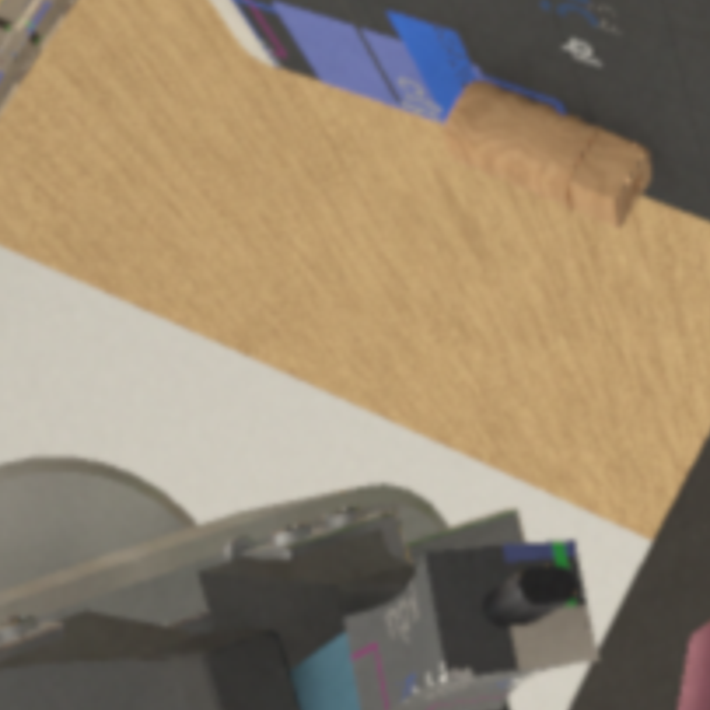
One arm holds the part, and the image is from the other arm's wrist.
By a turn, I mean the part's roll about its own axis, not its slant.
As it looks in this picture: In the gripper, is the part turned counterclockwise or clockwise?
Clockwise

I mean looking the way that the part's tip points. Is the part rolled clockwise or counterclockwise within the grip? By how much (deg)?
Counterclockwise, 12°
